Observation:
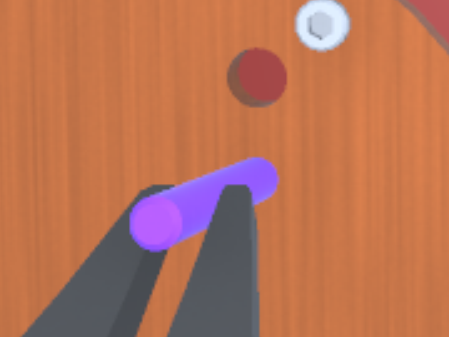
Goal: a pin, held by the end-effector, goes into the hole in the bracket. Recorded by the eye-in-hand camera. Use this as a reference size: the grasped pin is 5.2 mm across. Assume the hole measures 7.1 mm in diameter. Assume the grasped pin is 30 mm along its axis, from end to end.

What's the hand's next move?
Tilt the pin's tail end 2° right and 5° down in the image, pivoting on its leading end. Move the pin 0.0115 m up in the image. Then slide it straight in.
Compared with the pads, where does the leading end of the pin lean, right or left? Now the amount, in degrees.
4° right
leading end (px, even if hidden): (257, 178)
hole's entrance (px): (257, 77)
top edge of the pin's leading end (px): (257, 162)
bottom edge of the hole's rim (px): (257, 107)
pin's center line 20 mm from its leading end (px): (194, 206)
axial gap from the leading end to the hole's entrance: 0.0023 m
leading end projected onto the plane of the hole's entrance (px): (263, 174)
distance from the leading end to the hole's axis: 0.0115 m
